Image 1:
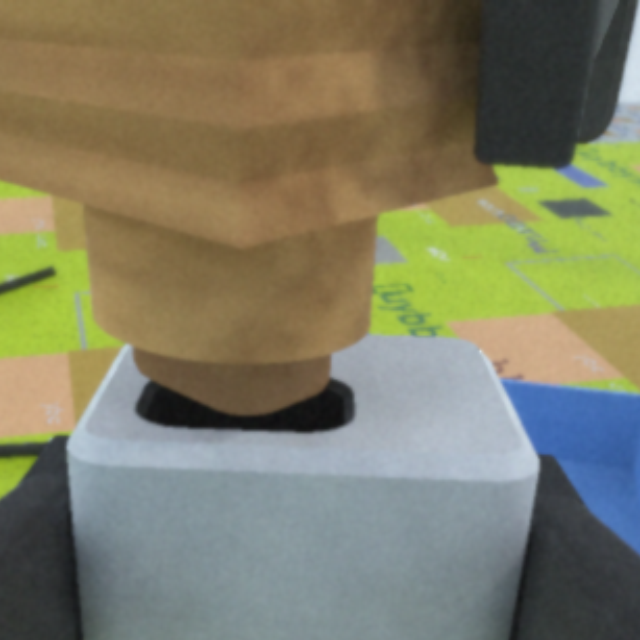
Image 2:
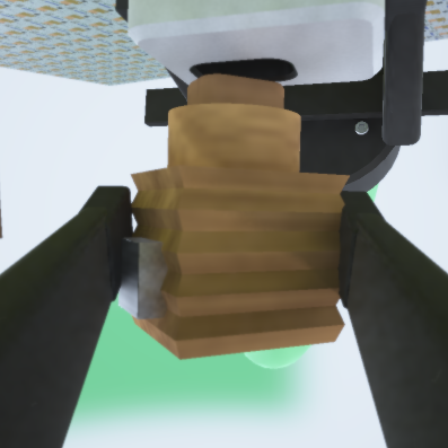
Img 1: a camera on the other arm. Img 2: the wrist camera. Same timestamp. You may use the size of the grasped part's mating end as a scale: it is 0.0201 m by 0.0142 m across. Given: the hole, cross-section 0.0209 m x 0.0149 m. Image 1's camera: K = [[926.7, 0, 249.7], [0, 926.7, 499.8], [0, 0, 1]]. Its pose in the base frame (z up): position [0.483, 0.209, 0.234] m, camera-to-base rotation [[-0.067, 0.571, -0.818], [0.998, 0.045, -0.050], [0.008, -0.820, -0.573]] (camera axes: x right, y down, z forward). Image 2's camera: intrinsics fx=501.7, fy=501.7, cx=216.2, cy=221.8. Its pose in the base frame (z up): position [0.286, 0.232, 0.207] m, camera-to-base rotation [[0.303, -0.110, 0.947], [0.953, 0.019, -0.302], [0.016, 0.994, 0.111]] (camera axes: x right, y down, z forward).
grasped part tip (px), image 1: (230, 375)
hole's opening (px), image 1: (246, 399)
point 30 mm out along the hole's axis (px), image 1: (250, 90)
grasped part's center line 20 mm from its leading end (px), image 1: (228, 177)
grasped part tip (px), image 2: (235, 85)
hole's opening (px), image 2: (243, 72)
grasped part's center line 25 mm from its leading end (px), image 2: (233, 197)
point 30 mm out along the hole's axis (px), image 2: (240, 208)
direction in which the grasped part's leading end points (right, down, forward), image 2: [0.02, -1.00, -0.03]
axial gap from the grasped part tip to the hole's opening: 2.6 mm
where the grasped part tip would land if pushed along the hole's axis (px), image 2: (236, 73)
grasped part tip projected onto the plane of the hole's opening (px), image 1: (230, 398)
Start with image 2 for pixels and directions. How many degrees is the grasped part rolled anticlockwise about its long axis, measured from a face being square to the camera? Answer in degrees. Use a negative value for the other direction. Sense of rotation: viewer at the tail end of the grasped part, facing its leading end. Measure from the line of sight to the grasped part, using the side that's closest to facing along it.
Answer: -27
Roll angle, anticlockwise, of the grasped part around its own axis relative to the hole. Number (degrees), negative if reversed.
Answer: -43
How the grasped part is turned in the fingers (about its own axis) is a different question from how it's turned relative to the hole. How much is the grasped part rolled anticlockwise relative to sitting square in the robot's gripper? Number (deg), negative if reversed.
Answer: -27
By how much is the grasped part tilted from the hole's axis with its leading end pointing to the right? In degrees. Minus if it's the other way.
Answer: 0
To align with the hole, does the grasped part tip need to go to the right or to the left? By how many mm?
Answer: 1.7 mm right
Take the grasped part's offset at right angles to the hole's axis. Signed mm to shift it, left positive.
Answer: -1.7 mm
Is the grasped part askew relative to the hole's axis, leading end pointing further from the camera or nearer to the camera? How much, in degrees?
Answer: 2° nearer
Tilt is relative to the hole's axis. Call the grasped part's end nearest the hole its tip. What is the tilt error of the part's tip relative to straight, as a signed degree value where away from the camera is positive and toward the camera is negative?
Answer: -2°
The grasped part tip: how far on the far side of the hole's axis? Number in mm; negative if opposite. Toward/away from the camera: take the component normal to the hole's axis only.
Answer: 0.5
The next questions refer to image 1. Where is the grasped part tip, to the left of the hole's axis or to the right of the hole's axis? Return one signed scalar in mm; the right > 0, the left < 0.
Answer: -1.8
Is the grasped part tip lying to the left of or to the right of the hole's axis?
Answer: left
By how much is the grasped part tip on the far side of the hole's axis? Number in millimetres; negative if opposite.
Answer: 0.1
